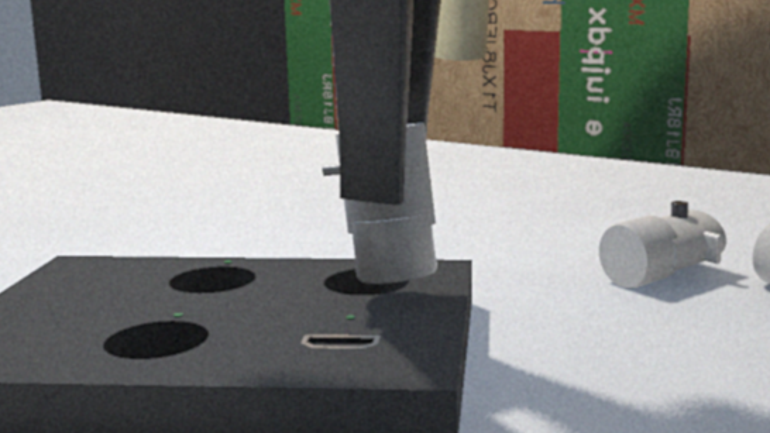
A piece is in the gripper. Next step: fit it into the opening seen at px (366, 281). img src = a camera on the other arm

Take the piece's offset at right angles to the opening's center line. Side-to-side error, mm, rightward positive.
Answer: 8 mm

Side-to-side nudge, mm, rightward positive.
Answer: -8 mm

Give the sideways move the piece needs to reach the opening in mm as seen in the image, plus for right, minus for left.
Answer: -8 mm

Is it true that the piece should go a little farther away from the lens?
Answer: Yes

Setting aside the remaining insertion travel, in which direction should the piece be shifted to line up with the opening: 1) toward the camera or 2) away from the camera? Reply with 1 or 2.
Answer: 2

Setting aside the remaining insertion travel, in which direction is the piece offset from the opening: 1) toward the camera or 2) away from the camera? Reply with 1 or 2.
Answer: 1

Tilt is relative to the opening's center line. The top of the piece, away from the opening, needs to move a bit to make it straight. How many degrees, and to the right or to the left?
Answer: 6° to the right

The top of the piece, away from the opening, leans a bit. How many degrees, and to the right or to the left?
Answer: 6° to the left

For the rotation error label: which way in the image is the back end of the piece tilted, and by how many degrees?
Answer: Left, 6°

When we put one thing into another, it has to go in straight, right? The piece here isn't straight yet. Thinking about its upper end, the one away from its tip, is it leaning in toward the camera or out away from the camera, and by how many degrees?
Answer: Out away from the camera, 8 degrees.

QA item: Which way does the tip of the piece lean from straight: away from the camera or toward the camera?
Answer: The tip leans 8° toward the camera.
